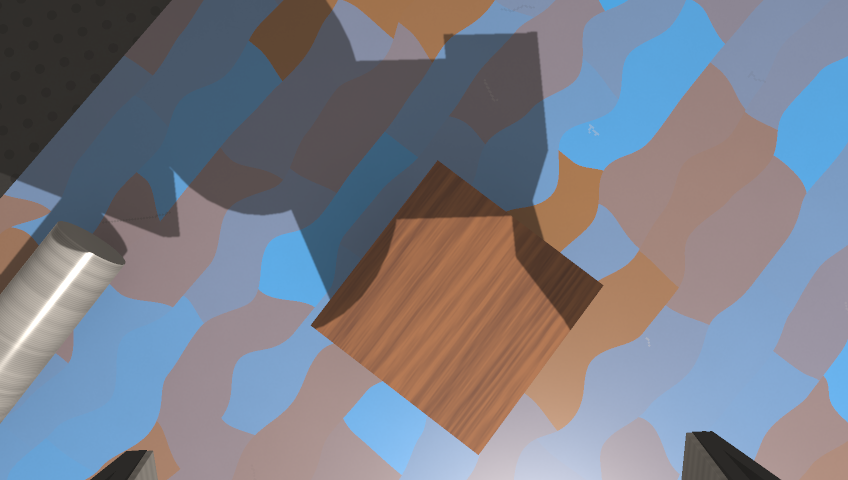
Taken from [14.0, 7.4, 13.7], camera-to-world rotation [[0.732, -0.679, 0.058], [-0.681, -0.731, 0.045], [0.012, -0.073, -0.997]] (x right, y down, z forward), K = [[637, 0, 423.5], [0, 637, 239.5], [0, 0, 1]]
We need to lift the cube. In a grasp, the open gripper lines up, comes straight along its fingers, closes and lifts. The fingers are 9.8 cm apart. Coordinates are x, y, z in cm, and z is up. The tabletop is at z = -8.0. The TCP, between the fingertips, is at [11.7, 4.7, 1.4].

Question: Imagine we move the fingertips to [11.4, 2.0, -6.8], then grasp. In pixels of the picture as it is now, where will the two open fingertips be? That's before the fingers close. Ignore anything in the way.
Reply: [316, 474] and [627, 463]

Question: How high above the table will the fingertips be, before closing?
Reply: 1.2 cm

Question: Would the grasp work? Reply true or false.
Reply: false
